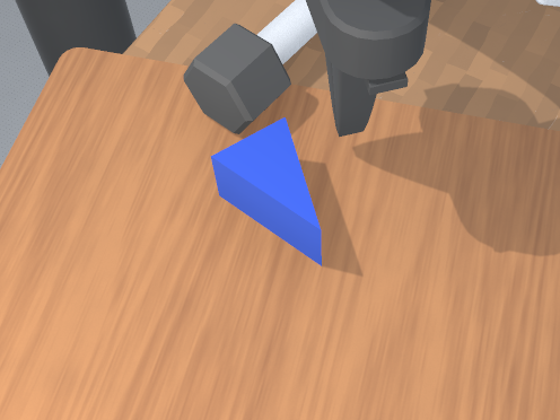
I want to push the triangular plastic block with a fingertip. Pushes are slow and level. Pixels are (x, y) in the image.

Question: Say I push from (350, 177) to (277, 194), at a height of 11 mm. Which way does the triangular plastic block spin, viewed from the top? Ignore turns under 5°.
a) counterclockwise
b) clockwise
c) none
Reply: c
